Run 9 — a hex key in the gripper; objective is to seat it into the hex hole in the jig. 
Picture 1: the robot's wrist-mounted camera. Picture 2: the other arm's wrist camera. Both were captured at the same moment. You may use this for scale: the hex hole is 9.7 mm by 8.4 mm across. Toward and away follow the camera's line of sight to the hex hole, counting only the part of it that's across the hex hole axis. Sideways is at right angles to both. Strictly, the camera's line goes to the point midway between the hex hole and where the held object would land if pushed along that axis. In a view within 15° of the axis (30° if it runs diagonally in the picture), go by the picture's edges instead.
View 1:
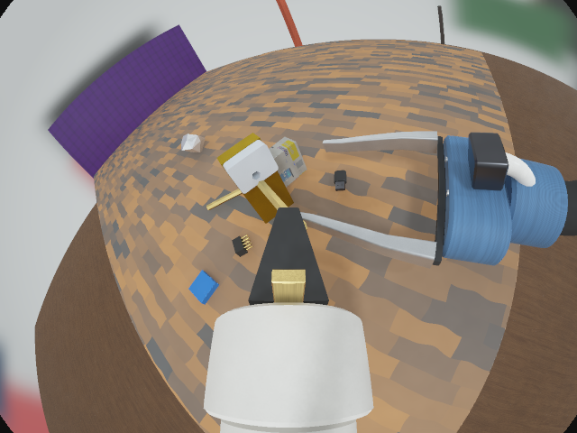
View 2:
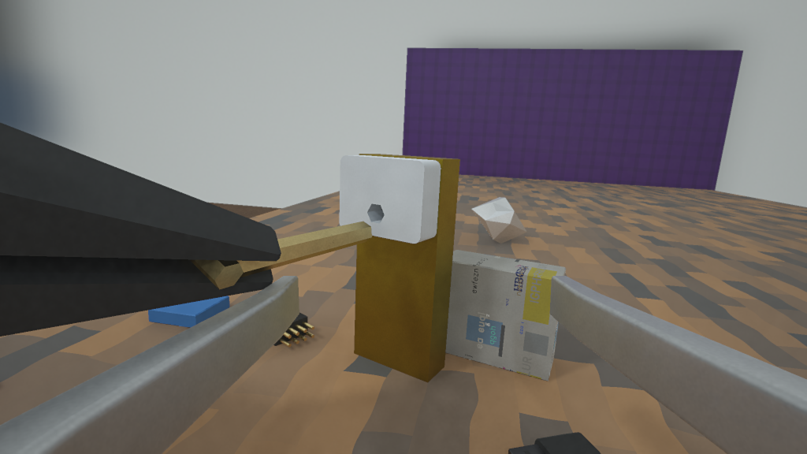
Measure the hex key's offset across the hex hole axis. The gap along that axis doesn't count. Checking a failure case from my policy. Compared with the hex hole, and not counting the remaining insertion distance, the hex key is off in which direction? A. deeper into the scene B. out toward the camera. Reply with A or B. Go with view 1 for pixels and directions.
A
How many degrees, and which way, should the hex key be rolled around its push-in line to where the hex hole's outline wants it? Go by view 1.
23° counterclockwise.
